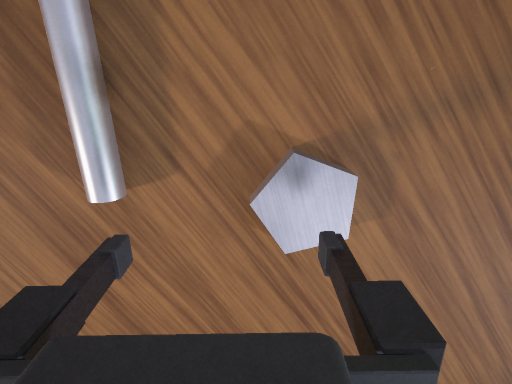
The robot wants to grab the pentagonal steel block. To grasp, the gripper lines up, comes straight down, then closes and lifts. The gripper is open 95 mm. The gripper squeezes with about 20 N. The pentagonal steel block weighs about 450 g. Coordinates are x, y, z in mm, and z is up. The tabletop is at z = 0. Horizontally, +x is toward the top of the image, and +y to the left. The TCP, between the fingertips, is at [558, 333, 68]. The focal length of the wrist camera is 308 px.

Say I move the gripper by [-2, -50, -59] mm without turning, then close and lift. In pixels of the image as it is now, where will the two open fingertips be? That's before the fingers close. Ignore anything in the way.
[236, 207] and [373, 204]

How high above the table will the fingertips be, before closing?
8 mm

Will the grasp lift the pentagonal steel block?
Yes
